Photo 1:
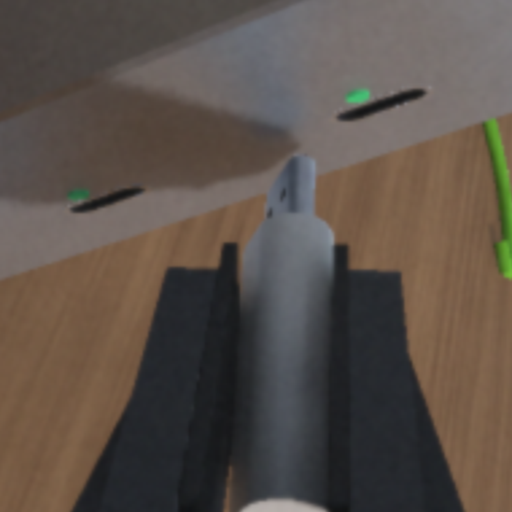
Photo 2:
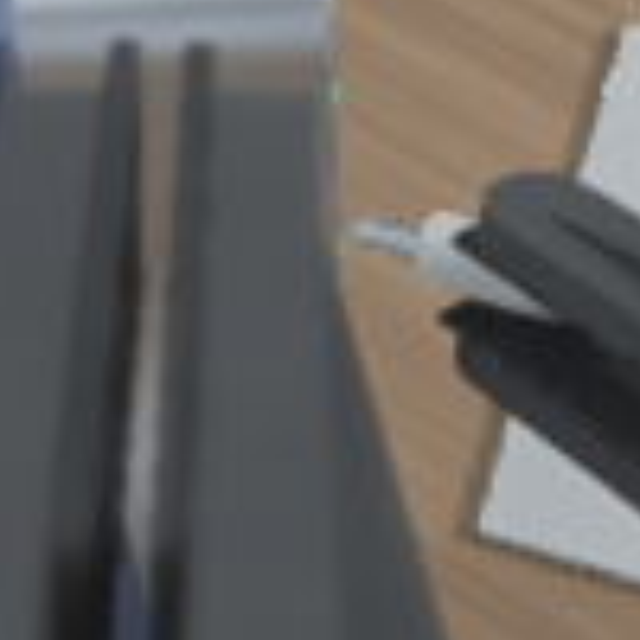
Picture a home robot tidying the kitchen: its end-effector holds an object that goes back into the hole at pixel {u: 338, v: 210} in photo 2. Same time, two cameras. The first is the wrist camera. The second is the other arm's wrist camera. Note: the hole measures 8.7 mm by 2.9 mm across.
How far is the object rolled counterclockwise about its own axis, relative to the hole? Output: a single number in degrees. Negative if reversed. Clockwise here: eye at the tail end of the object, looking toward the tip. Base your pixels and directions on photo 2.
36
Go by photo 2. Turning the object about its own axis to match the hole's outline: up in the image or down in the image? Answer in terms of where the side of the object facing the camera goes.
up
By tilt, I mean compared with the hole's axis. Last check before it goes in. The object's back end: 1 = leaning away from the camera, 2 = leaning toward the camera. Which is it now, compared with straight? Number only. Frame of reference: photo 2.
2
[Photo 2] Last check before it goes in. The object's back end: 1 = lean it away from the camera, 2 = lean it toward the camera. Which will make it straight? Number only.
1
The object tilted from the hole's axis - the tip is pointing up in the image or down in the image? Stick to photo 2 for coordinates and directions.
up
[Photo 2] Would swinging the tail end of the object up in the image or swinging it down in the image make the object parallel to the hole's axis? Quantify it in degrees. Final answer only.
up, 18°
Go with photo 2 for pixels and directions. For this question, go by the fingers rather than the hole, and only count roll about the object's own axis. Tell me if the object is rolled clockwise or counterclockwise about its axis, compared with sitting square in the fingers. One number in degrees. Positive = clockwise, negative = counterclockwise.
22
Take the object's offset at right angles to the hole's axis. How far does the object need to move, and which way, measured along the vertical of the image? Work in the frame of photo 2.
1.7 mm toward the top
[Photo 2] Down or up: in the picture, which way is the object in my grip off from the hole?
down
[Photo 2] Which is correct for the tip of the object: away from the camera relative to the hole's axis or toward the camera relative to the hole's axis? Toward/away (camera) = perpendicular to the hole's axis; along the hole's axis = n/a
away
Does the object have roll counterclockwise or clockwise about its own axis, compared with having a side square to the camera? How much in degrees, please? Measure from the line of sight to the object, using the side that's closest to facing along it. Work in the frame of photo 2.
Unclear from this view: probably between 2° clockwise and 36° counterclockwise. I'd look again from closer, or from another side.
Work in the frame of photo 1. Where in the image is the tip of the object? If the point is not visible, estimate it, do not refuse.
(290, 177)
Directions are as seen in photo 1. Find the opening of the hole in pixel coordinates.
(380, 105)
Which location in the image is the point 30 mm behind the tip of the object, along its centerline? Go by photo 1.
(279, 482)
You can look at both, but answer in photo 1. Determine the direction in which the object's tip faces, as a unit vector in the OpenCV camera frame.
[0.03, -0.81, 0.58]
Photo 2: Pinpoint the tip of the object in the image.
(360, 227)
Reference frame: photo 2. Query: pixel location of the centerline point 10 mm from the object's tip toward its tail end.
(452, 253)
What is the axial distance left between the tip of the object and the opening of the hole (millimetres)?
2.3 mm
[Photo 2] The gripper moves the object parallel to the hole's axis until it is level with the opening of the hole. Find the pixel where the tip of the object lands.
(338, 228)
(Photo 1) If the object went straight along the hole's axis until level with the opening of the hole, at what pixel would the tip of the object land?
(286, 154)
